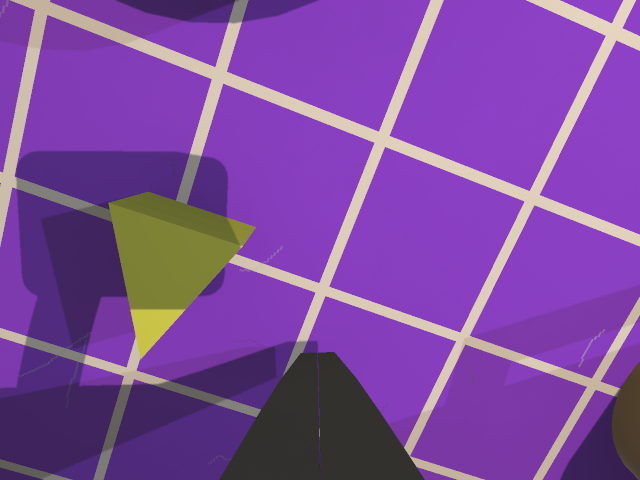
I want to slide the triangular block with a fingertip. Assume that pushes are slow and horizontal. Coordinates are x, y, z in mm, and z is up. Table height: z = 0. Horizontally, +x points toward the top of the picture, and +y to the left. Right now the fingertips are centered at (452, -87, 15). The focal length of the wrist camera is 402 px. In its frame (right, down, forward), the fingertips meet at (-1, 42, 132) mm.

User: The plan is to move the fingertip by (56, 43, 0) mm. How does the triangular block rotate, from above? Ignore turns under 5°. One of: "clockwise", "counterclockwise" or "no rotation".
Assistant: counterclockwise

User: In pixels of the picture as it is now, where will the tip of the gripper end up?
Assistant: (172, 195)
